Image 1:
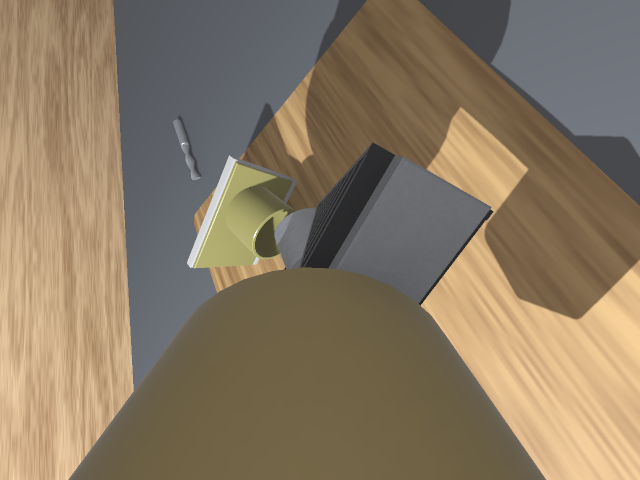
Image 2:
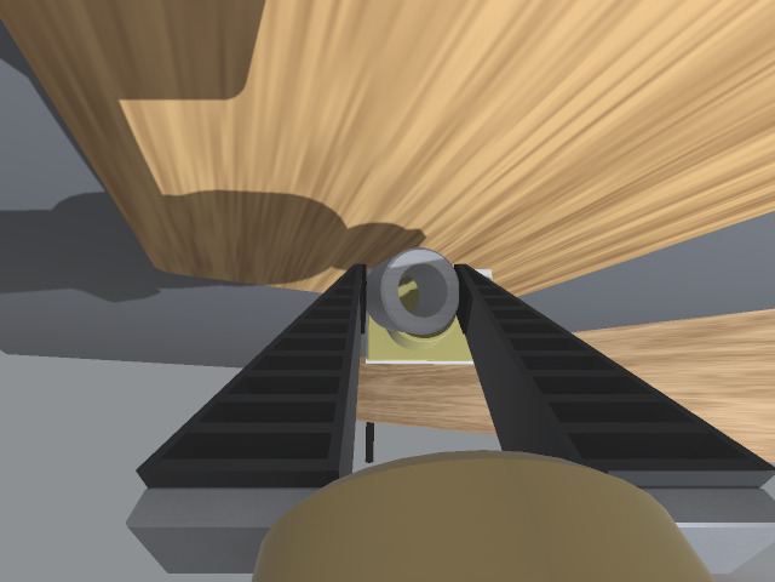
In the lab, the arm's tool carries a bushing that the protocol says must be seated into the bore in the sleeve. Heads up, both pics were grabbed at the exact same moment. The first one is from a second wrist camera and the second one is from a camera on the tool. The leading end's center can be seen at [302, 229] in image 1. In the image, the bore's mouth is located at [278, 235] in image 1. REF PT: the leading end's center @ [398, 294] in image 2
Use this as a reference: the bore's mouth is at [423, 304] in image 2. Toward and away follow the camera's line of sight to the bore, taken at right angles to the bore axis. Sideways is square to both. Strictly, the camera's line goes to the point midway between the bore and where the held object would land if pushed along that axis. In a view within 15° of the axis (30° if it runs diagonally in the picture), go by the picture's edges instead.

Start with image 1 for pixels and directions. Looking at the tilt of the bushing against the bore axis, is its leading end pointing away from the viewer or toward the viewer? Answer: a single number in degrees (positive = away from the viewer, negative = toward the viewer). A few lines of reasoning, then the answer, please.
Leading end at [302, 229]
10 mm back along its center line: [307, 242]
If it were straight, that would be at [313, 238]
The difference has a component of 0.8 px toward the viewer
At about 0.91 px/mm, that's 0.8 / 0.91 = 0.9 mm
Its rear end leans asin(0.9 / 10) = 5° that way, so its leading end points away from the viewer
Final answer: 5

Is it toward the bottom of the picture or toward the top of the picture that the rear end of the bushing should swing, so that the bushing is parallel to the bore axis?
up
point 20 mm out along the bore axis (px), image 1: [298, 253]
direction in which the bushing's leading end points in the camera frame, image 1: [-0.35, -0.75, 0.56]
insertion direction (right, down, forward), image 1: [-0.67, -0.55, 0.50]
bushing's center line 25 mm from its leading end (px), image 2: [421, 290]
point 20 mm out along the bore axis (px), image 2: [429, 291]
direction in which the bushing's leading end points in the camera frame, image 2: [-0.30, 0.08, 0.95]
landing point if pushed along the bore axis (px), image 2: [396, 302]
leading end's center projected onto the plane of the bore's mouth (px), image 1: [287, 217]
